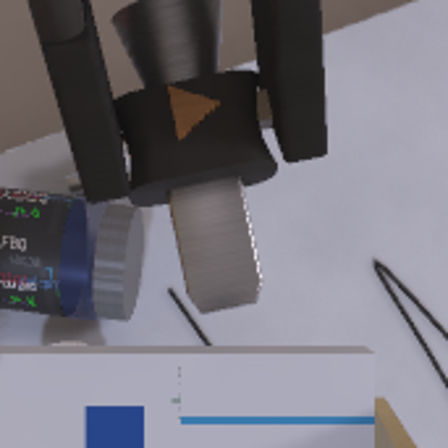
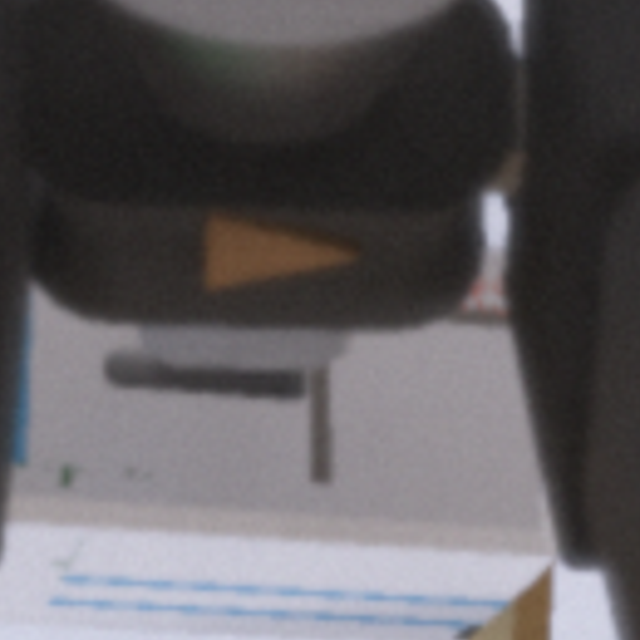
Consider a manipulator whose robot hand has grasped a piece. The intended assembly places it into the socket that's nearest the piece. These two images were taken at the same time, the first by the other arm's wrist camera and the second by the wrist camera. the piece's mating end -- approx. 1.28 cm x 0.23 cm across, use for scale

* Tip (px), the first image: (229, 308)
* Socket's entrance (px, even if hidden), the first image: (224, 351)
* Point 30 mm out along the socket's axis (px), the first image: (224, 172)
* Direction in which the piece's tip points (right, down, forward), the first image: [0.20, 0.98, -0.02]
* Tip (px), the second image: (245, 355)
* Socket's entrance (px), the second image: (207, 373)
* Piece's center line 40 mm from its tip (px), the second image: (267, 40)
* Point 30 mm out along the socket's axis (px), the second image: (328, 175)
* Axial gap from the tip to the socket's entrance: 6.9 mm
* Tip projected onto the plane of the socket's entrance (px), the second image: (219, 394)
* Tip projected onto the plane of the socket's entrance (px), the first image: (229, 350)
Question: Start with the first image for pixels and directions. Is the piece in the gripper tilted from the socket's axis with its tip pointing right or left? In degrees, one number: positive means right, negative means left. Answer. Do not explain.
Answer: 12
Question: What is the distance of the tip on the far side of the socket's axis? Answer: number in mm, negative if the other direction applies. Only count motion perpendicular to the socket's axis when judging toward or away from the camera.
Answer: -1.4
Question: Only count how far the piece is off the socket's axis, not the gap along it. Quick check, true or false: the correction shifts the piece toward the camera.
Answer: False
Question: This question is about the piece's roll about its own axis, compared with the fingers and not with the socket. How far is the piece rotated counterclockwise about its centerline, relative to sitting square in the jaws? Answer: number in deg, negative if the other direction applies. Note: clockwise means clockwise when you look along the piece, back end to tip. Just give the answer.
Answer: -1
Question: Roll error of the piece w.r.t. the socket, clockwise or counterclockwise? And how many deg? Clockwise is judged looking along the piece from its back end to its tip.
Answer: Clockwise, 1 deg
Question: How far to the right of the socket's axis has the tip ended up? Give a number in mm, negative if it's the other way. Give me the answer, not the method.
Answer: 0.8
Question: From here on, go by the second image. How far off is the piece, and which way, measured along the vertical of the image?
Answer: 1.3 mm toward the bottom
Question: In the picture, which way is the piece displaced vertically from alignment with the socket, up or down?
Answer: Down
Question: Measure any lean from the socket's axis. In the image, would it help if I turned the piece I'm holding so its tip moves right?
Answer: No
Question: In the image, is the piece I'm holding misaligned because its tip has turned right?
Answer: Yes
